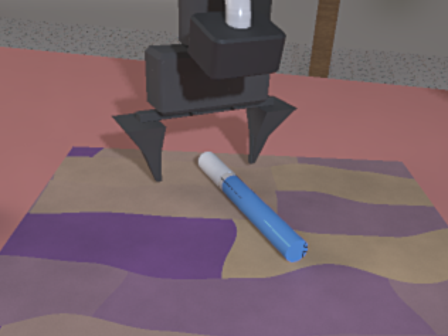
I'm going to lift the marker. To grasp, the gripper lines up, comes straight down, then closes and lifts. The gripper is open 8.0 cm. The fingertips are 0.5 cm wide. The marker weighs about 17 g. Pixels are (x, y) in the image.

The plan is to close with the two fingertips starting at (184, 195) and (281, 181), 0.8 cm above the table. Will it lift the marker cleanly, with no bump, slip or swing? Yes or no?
Yes
